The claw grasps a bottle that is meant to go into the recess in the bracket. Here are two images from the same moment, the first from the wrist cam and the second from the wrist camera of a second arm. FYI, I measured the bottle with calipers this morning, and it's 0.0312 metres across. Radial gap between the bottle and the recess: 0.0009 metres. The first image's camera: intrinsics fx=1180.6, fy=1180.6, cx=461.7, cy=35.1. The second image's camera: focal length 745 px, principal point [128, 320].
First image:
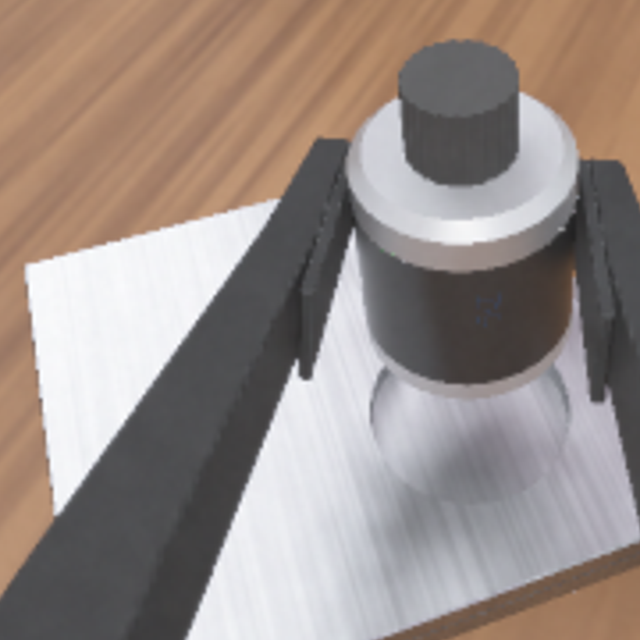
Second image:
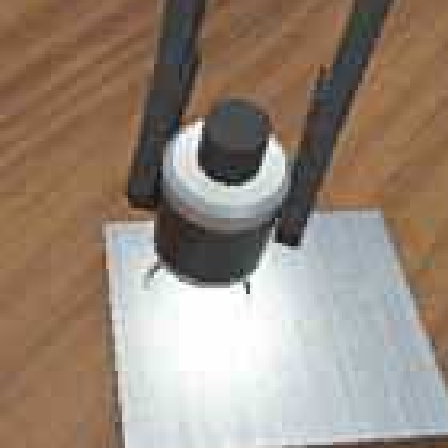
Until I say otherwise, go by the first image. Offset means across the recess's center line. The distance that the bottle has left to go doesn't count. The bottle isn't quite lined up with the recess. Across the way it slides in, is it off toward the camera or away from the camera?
away

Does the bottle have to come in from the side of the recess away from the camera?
Yes

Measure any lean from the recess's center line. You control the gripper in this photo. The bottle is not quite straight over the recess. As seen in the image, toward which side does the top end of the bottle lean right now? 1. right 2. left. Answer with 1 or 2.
2

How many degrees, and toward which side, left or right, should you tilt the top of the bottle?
3.1 degrees, right

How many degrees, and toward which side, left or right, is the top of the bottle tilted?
3.1 degrees, left

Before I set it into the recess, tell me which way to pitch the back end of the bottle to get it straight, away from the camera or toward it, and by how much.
Toward the camera by 5.1°
